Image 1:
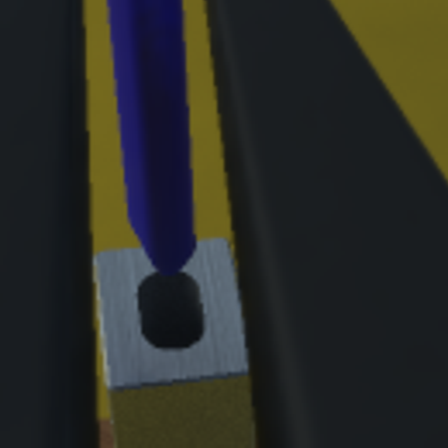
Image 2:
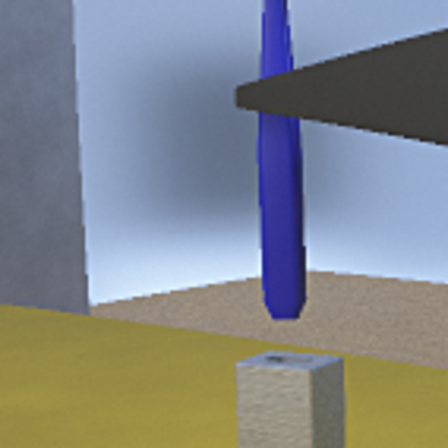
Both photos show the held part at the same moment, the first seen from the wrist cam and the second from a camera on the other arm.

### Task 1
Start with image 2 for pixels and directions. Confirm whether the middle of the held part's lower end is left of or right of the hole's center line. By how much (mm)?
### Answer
Left, 0.5 mm
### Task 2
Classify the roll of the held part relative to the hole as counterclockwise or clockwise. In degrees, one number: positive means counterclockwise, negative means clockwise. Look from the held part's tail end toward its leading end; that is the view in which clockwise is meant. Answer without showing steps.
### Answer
+16
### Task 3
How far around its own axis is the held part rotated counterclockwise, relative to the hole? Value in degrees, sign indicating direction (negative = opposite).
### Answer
+16
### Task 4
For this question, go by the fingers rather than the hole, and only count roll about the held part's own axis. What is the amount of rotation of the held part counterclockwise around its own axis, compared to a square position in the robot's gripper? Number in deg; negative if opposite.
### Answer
+19
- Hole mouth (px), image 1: (170, 309)
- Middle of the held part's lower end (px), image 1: (163, 255)
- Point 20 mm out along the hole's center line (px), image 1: (162, 190)
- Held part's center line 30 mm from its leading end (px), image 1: (147, 48)
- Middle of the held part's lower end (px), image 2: (285, 318)
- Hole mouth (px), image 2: (289, 359)
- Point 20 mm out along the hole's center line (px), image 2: (286, 269)
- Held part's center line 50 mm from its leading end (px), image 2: (277, 89)
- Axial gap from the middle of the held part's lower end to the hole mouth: 9.2 mm
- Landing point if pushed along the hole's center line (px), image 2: (287, 359)
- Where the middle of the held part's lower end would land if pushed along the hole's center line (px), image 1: (167, 306)
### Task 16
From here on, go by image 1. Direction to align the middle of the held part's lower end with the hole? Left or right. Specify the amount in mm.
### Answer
Right, 0.3 mm
